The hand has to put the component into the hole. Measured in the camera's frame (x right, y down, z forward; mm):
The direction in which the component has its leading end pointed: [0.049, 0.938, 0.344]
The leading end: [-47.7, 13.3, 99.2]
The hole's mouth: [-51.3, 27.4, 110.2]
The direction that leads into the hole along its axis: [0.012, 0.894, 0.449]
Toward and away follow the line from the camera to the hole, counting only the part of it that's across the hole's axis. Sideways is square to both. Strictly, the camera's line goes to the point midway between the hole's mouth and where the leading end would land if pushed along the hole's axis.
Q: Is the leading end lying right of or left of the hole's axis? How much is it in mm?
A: right, 1.5 mm
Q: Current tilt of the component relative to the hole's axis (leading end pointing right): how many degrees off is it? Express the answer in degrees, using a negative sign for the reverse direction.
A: -1.5
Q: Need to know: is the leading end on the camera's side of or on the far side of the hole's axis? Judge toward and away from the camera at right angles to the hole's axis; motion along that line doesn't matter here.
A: camera's side
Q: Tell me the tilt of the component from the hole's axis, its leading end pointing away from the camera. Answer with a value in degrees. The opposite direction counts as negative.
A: -6.7
